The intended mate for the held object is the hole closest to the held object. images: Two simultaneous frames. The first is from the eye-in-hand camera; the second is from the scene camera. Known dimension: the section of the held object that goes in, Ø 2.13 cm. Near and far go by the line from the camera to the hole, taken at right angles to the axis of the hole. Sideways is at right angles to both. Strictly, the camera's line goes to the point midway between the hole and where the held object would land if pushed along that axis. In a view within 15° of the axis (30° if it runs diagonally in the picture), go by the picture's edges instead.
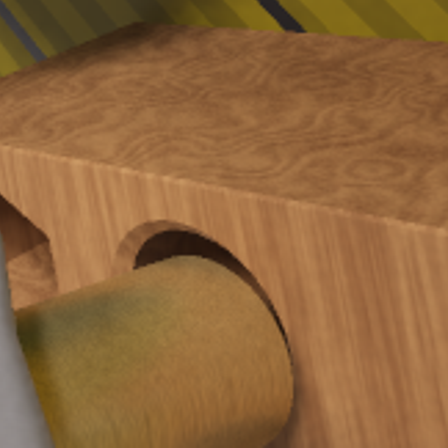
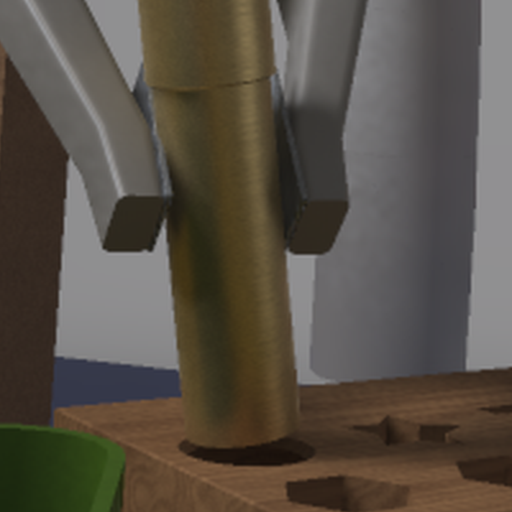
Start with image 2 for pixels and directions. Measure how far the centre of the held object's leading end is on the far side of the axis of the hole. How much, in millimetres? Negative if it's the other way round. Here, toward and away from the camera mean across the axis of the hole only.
3.6
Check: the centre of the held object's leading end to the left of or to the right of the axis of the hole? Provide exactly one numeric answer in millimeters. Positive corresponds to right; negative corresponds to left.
-1.0
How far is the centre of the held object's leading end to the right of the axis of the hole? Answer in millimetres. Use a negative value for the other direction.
-1.0
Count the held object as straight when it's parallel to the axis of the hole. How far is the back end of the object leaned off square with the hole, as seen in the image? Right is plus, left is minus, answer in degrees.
-9°
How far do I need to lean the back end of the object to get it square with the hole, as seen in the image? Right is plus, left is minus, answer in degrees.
9°
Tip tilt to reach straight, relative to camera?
4° toward the camera.
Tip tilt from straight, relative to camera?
4° away from the camera.
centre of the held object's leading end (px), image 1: (208,351)
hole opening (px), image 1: (196,324)
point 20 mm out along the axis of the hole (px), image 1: (86,398)
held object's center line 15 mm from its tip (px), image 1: (125,386)
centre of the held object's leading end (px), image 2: (243,428)
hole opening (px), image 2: (247,448)
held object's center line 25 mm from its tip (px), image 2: (231,297)
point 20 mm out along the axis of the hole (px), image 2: (255,341)
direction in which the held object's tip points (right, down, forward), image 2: [0.07, 0.99, 0.11]
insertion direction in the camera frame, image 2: [-0.07, 1.00, 0.02]
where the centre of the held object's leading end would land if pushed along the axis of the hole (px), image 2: (242,443)
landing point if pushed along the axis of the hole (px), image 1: (223,340)
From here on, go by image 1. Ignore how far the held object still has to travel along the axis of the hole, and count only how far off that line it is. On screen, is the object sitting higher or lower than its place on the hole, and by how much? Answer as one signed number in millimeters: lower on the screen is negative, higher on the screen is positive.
-3.0 mm
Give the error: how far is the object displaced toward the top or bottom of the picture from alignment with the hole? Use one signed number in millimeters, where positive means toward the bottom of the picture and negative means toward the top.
+3.0 mm
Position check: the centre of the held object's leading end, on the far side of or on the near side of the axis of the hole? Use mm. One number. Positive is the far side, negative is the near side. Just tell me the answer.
-2.2
